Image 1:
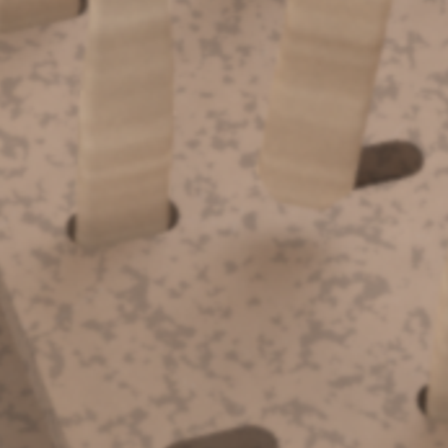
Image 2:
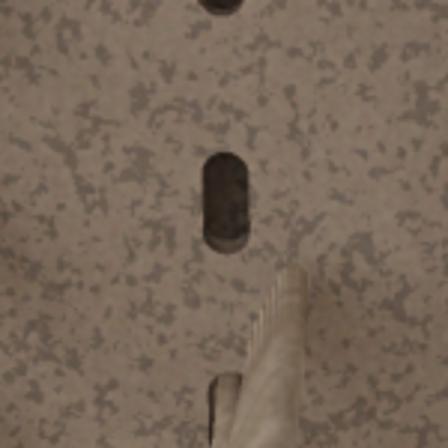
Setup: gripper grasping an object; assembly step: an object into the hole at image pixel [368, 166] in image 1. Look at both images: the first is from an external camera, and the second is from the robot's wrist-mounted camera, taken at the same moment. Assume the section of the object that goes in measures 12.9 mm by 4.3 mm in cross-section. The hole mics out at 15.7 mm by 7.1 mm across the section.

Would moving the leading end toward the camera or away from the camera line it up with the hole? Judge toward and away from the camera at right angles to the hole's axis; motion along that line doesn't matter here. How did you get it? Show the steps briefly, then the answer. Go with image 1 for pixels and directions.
Image 1: leading end at [300, 199], hole at [368, 166]
Image 2: leading end at [281, 298], hole at [226, 204]
Let g be the gap along the axis, d the offset away from image 1's camera, and s the offset to the right in image 1
s ≈ -8.5 mm
In image 1 it looks -5.3 mm out along the axis: 0.66 g + 0.75 d + 0.01 s = -5.3
In image 2 it looks 9.5 mm across the axis (right is positive): -0.96 d + 0.28 s = 9.5
Solving: g = 6.2 mm, d = -12.4 mm
Final answer: away

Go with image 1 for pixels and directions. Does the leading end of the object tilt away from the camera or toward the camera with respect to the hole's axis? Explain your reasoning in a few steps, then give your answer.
If it were straight, the object would be seen about 41° from end-on
It's seen about 45° from end-on
Its rear end leans 45 - 41 = 4° away from the camera, so its leading end points toward the camera
Final answer: toward

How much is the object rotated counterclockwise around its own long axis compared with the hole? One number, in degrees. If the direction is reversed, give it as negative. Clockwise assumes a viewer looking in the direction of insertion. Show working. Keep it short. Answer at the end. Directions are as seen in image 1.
Across its leading end, its midline runs from [271, 193] to [329, 205]
Matched to the hole, that would run from [273, 203] to [327, 195]
So it's rolled about 28° clockwise
Final answer: -28

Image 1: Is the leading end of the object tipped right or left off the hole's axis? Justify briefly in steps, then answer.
Leading end at [300, 199]
30 mm back along its center line: [332, 36]
If it were straight, that would be at [312, 46]
The difference has a component of 19.0 px right
At about 7.91 px/mm, that's 19.0 / 7.91 = 2.4 mm
Its rear end leans asin(2.4 / 30) = 5° that way, so its leading end points left
Final answer: left
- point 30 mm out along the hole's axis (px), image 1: [382, 14]
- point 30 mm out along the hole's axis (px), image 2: [219, 264]
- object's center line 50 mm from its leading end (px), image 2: [268, 396]
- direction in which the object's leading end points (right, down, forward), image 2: [0.04, -0.33, 0.94]
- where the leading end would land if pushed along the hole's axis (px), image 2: [280, 285]
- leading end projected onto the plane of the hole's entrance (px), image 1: [297, 229]

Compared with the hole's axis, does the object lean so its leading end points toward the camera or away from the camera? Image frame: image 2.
away

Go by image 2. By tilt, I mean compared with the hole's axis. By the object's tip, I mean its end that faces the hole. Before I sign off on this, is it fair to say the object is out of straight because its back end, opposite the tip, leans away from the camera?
No
